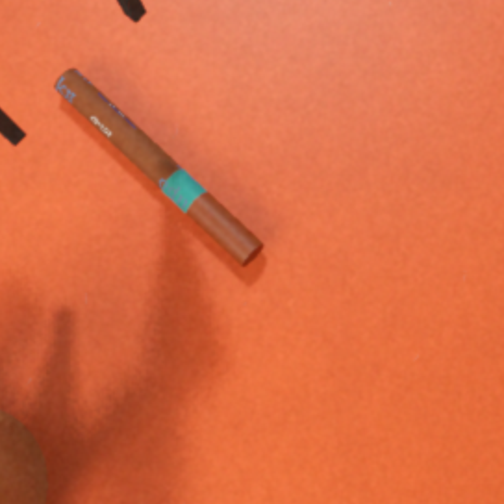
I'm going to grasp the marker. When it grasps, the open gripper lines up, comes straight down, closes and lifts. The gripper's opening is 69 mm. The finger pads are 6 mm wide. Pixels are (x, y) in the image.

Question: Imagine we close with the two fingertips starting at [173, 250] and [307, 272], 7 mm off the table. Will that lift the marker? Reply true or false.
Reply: false
